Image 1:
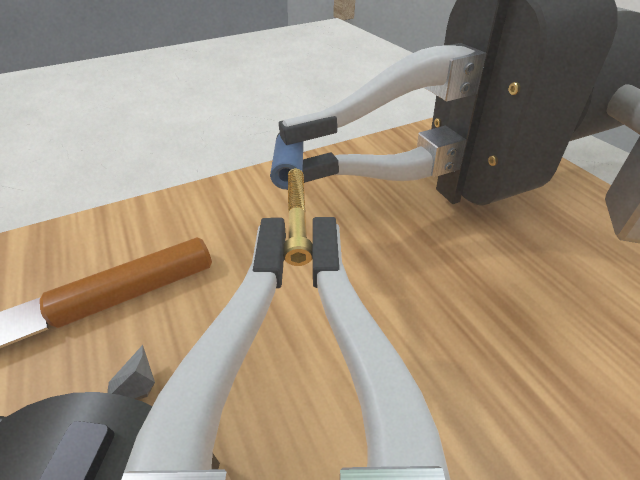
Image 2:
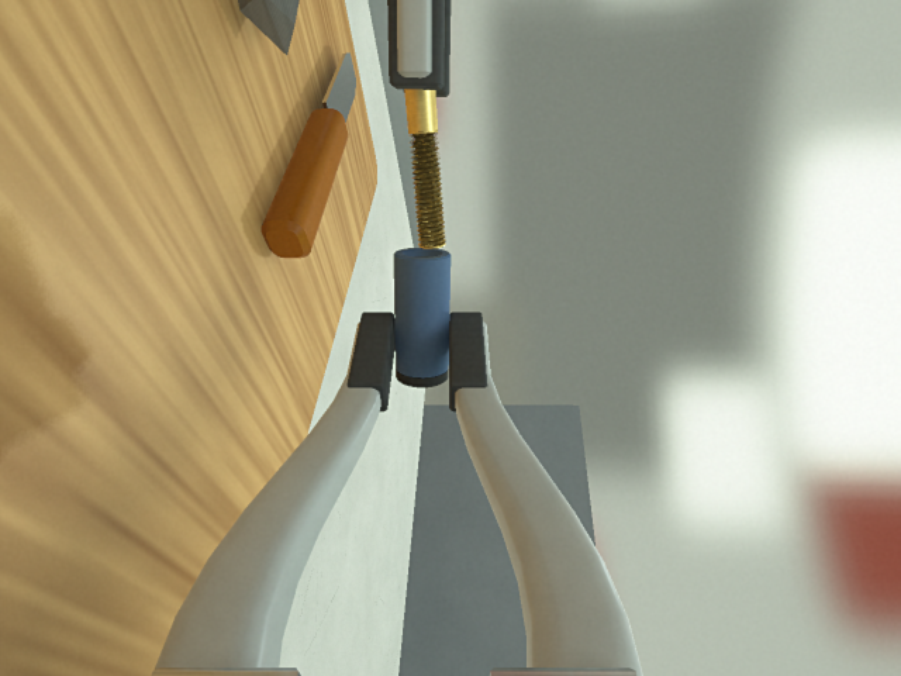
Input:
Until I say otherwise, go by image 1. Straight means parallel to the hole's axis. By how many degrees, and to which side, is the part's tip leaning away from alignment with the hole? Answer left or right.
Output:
4 degrees, left
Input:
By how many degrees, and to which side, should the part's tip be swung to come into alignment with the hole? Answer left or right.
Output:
4 degrees, right
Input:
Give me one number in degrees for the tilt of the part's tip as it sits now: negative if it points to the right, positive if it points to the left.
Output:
+4°
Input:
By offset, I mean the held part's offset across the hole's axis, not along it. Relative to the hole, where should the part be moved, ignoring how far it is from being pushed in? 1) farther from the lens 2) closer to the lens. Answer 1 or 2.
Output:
1
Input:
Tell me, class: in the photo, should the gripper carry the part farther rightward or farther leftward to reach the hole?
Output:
It should carry it farther leftward.
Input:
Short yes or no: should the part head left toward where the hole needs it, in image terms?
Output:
Yes
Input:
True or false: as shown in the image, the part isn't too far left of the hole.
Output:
True
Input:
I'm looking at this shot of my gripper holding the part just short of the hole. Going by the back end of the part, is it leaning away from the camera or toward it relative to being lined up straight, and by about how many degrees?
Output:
Away from the camera, 4°
